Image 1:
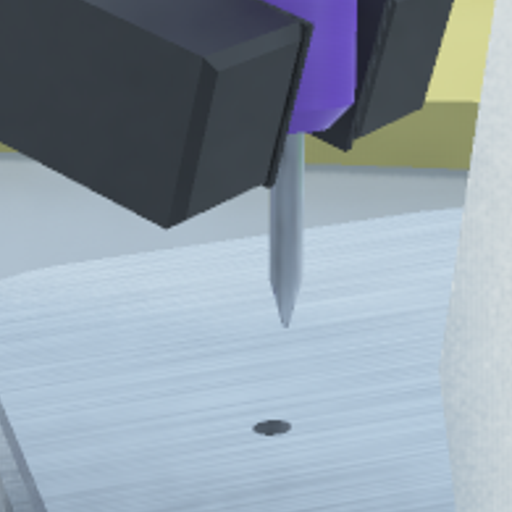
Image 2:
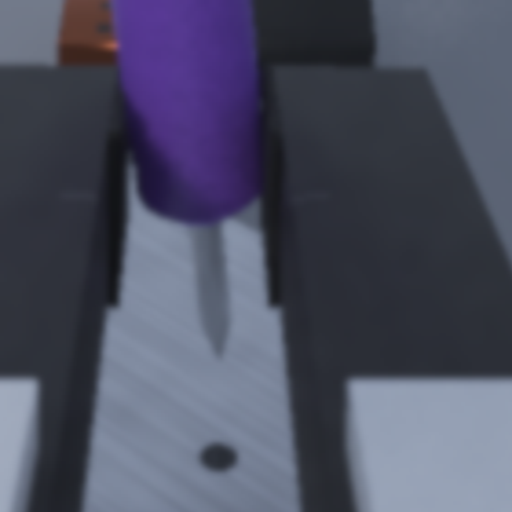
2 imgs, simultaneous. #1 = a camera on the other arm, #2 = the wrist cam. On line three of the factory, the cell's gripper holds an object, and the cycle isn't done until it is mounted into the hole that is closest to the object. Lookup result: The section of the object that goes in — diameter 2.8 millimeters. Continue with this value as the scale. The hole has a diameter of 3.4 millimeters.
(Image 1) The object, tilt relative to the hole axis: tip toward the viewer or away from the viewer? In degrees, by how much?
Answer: 4.2° toward

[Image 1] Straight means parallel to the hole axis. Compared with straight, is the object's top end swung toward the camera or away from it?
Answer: The top end is swung away from the camera.

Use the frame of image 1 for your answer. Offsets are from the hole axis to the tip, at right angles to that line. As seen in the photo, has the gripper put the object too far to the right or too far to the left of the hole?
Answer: It has put it too far to the right.

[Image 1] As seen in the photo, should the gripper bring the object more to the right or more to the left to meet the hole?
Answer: It should bring it more to the left.

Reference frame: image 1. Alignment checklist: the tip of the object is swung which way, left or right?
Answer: left

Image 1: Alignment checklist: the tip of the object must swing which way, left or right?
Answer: right

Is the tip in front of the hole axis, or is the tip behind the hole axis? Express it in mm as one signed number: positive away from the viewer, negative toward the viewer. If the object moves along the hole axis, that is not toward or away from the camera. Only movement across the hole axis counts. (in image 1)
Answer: -1.1

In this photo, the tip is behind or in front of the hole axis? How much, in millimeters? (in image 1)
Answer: 1.1 mm in front
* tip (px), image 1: (285, 327)
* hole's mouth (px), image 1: (272, 427)
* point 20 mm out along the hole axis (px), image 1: (258, 201)
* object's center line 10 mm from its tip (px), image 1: (286, 208)
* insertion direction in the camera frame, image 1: [0.09, 0.90, 0.42]
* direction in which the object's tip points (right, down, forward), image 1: [0.02, 0.93, 0.36]
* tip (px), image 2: (219, 358)
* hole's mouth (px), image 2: (218, 457)
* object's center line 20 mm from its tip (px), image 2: (199, 167)
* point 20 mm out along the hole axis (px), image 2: (221, 276)
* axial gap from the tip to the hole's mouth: 9.4 mm
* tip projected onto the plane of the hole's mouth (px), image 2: (218, 440)
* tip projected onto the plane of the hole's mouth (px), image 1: (291, 431)

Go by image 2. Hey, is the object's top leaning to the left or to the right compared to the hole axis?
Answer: left

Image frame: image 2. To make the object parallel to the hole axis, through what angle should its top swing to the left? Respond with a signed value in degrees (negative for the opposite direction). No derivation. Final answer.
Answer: -5.5
